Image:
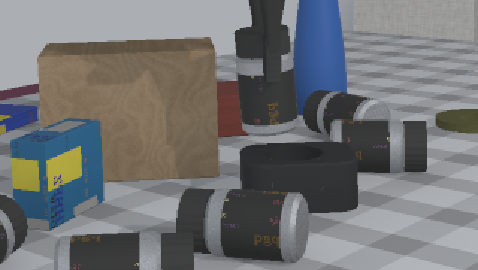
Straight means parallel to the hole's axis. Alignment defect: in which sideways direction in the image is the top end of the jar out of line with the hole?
Left
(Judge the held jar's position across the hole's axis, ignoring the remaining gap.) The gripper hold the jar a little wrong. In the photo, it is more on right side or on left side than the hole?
Left side
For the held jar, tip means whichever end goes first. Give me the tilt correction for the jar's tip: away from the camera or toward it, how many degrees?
Toward the camera, 2°
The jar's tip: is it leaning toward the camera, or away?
away
